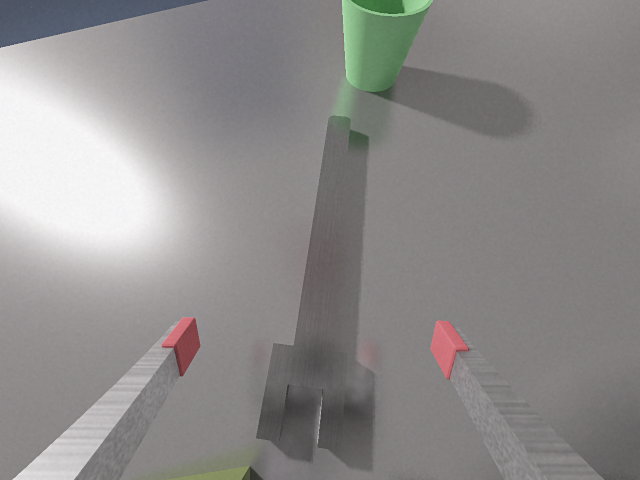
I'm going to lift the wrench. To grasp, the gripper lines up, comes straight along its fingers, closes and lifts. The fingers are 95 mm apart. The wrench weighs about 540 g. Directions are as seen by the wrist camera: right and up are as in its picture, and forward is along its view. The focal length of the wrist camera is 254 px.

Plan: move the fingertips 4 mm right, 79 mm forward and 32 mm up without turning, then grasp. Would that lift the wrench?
Yes.

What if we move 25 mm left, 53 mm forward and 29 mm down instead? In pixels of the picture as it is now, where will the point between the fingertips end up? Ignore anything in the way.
(276, 348)

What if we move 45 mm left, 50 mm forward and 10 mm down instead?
(243, 319)

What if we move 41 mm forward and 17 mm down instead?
(317, 337)

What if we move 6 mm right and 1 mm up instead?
(332, 330)

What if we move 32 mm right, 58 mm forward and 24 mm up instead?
(369, 261)

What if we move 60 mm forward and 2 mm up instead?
(317, 296)
